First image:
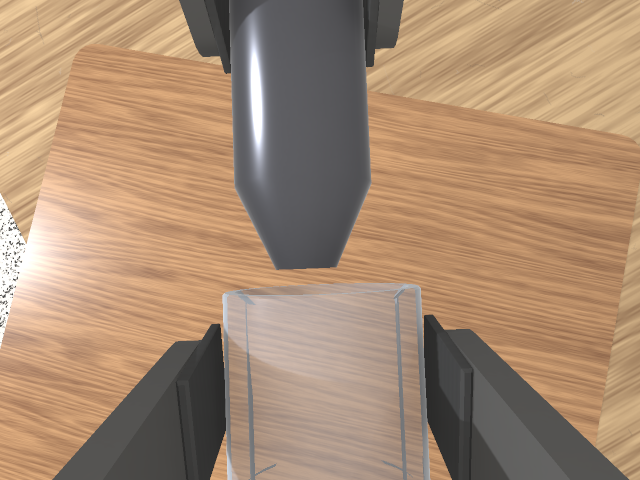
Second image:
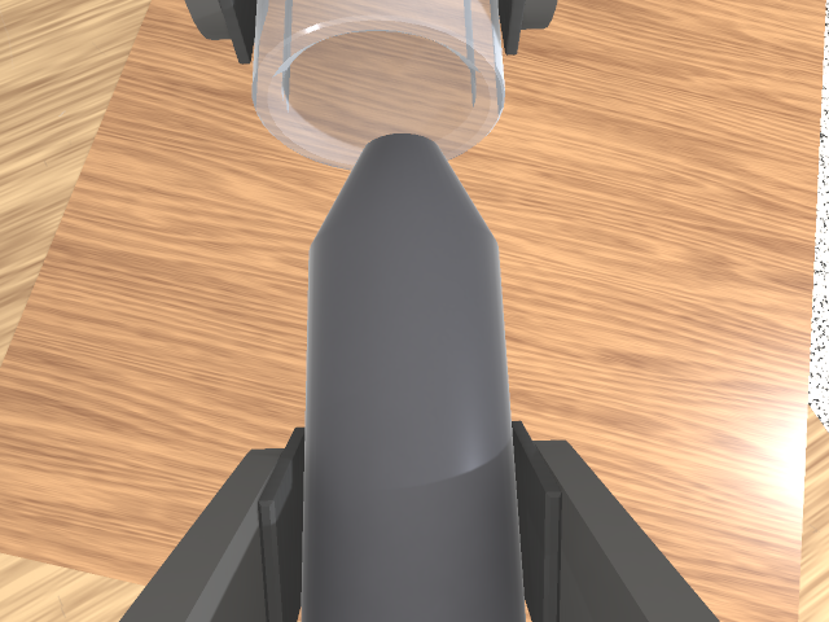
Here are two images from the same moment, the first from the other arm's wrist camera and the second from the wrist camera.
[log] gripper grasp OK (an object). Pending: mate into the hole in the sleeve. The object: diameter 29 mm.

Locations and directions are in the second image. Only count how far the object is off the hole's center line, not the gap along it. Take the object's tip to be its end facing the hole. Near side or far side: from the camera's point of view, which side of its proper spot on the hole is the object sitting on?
Far side
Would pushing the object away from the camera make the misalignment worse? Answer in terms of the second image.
Yes
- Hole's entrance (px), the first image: (321, 288)
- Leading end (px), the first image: (306, 268)
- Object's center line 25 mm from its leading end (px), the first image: (302, 151)
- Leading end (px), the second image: (401, 155)
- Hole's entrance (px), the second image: (380, 111)
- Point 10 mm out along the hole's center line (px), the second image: (380, 169)
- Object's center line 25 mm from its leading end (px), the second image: (405, 303)
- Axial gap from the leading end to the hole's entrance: 4.0 mm
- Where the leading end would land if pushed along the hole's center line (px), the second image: (401, 134)
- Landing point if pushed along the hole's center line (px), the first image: (307, 287)
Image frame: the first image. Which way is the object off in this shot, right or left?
It's off to the left.
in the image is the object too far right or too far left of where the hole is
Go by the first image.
too far left
